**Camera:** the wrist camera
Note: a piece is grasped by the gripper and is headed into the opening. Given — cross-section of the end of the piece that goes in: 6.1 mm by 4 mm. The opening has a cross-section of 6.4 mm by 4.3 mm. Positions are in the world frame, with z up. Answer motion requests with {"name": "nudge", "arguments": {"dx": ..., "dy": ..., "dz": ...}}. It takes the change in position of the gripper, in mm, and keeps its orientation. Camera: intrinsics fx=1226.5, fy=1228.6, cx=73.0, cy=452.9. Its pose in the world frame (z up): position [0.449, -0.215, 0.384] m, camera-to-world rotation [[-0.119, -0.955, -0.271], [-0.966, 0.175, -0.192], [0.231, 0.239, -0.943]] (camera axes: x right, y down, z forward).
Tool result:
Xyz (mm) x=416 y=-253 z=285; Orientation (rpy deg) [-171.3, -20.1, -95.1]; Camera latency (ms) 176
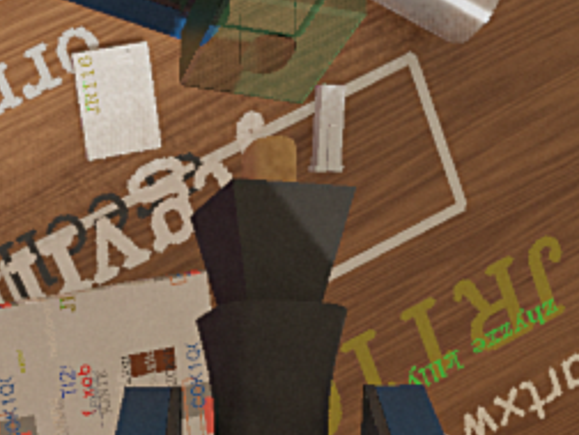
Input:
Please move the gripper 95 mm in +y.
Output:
{"name": "nudge", "arguments": {"dx": 0, "dy": 95, "dz": 0}}
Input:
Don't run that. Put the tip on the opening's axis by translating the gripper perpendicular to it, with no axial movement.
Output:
{"name": "nudge", "arguments": {"dx": 0, "dy": 0, "dz": 0}}
